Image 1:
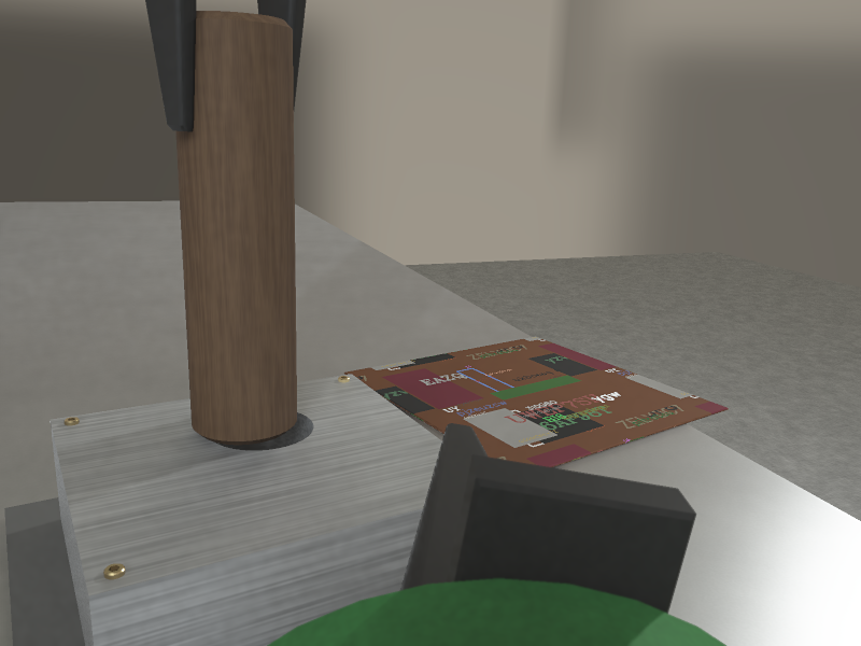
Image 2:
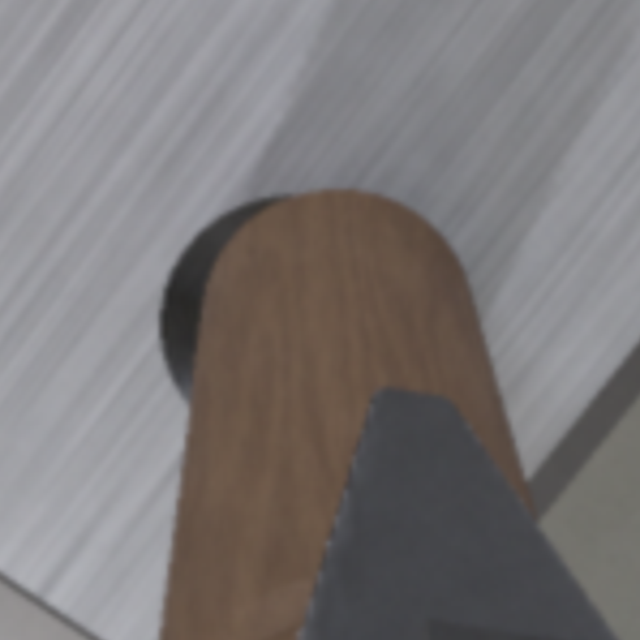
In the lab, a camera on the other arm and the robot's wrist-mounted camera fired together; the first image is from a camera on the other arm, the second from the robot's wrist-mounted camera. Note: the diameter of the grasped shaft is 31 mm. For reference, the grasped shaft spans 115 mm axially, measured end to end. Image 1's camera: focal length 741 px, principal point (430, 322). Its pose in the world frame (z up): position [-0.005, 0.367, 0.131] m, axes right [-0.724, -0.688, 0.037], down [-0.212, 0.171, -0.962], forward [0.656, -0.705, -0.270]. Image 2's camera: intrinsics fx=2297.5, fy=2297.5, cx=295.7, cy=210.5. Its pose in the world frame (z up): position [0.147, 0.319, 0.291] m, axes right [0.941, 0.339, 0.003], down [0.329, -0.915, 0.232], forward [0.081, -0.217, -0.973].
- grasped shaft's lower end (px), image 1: (245, 425)
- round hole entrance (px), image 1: (261, 428)
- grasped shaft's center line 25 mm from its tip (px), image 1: (242, 347)
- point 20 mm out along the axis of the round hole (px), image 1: (259, 365)
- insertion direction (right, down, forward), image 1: [-0.04, 0.96, 0.27]
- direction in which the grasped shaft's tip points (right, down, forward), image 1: [-0.04, 0.96, 0.27]
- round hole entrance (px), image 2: (294, 326)
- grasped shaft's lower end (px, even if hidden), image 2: (337, 316)
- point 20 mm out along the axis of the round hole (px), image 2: (295, 379)
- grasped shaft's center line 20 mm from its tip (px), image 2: (341, 368)
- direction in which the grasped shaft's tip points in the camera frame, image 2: [0.00, -0.23, 0.97]
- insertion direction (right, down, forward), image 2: [0.00, -0.23, 0.97]
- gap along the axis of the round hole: 0.1 mm
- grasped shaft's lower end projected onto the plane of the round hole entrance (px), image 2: (337, 315)
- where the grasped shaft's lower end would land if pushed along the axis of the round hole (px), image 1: (245, 426)

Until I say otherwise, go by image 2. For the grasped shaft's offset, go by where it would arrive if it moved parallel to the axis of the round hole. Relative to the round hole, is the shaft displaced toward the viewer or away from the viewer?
Toward the viewer

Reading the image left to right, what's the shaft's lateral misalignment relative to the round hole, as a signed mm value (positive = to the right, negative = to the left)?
+5.0 mm

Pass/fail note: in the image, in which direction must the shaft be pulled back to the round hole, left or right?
Left

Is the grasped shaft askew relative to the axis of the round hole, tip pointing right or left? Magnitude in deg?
0 degrees

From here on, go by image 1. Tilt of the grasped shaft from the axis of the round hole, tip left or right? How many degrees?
0 degrees
